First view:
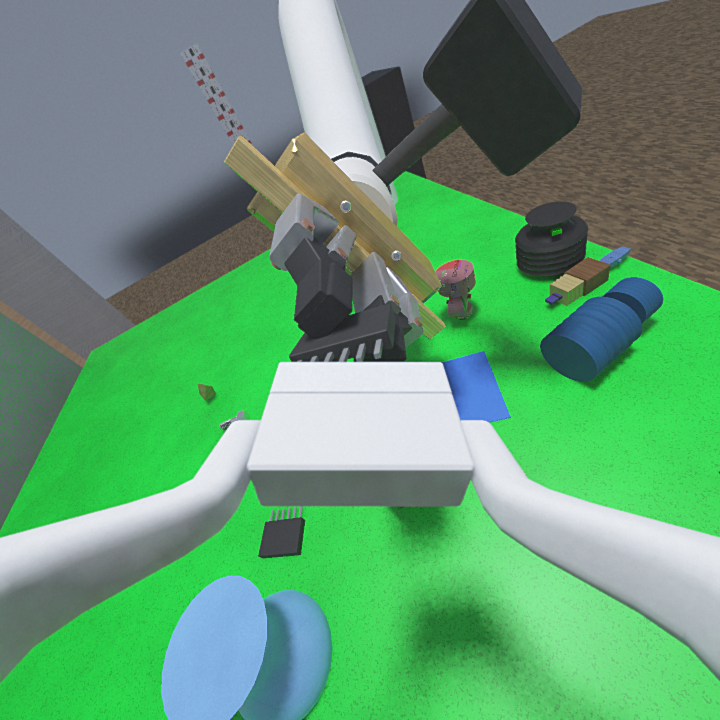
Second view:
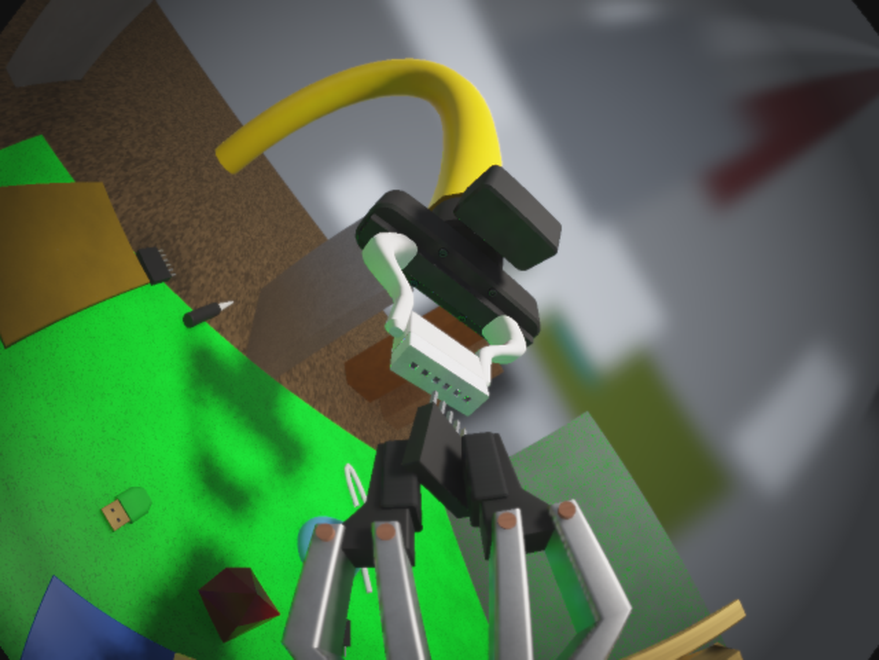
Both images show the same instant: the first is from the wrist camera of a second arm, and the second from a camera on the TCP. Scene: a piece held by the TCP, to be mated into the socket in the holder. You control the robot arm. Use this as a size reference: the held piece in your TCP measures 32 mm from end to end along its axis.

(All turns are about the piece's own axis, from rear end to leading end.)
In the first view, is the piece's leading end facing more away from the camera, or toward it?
toward

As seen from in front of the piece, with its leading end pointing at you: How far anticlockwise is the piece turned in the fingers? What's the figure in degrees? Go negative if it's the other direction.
-28

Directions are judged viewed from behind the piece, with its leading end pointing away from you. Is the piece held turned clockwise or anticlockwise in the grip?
anticlockwise

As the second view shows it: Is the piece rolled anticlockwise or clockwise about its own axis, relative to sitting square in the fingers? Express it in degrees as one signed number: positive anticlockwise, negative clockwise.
28

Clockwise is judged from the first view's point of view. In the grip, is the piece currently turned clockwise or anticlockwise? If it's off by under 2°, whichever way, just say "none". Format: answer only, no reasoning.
clockwise
